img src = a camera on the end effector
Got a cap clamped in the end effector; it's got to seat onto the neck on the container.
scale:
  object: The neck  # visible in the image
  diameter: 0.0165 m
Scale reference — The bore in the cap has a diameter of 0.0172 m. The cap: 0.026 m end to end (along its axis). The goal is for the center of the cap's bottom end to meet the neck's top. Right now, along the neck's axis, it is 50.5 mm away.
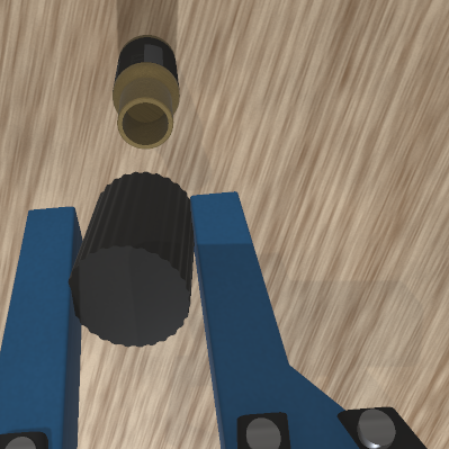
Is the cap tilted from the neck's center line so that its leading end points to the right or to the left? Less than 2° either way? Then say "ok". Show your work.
Leading end at [145, 216]
20 mm back along its center line: [132, 276]
If it were straight, that would be at [144, 276]
The difference has a component of 11.7 px to the left
At about 5.52 px/mm, that's 11.7 / 5.52 = 2.1 mm
Its back end leans asin(2.1 / 20) = 6° that way, so its leading end points to the right
Answer: right
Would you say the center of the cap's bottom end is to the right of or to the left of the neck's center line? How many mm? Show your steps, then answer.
Leading end at [145, 216], neck at [145, 124]
Gap along the axis ≈ 50.5 mm
Pushed straight on, it lands at [147, 122]
Its miss has a component of 1.9 px to the right
Scale that way ≈ 3.43 px/mm
Offset = 1.9 / 3.43 = 0.6 mm
Answer: 0.6 mm right
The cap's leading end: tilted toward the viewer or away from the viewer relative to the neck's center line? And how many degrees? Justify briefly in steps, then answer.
If it were straight, the cap would be seen about 32° from end-on
It's seen about 33° from end-on
Its back end leans 33 - 32 = 1° away from the viewer, so its leading end points toward the viewer
Answer: 1° toward
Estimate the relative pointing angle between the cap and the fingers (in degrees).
21
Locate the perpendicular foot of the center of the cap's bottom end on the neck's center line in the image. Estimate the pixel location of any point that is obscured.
[142, 218]
